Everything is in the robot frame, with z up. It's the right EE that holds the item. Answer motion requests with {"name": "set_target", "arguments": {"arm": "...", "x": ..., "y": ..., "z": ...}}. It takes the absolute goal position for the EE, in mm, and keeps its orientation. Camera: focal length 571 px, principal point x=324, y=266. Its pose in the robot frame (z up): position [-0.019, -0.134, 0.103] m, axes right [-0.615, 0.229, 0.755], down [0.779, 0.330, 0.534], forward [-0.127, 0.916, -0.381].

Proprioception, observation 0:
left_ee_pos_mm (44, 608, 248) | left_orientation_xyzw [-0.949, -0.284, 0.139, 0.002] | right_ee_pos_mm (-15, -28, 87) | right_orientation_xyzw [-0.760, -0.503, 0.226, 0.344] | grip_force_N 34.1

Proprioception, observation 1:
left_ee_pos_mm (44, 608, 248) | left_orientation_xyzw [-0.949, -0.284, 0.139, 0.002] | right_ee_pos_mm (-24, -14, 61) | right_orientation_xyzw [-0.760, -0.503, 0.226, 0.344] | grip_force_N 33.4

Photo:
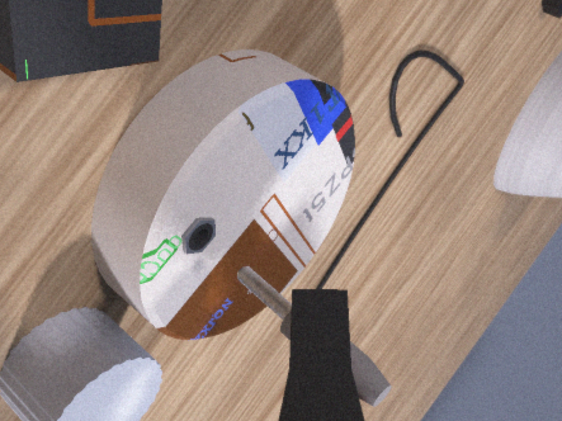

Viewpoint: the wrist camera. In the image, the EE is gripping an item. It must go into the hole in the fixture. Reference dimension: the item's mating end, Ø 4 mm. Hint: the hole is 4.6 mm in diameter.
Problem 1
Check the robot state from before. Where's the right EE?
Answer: (-24, -14, 61)
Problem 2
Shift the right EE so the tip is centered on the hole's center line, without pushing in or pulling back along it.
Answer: {"name": "set_target", "arguments": {"arm": "right", "x": -25, "y": -14, "z": 61}}
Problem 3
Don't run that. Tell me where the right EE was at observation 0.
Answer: (-15, -28, 87)
